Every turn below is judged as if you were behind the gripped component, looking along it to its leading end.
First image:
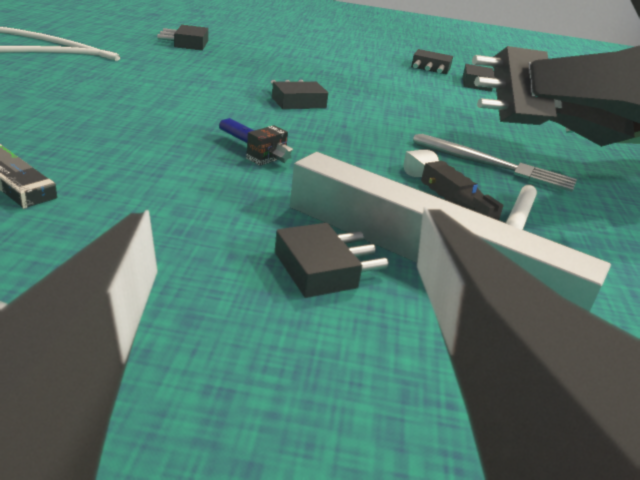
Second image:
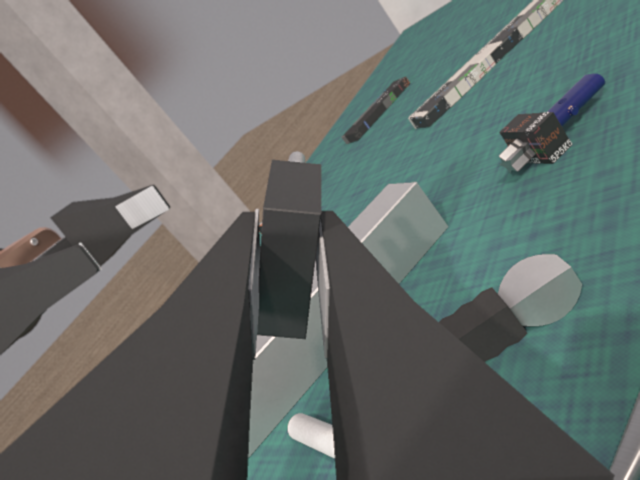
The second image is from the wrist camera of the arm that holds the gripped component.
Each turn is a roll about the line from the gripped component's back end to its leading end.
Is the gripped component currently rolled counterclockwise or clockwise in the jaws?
clockwise

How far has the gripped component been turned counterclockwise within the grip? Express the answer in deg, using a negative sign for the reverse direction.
-5.1
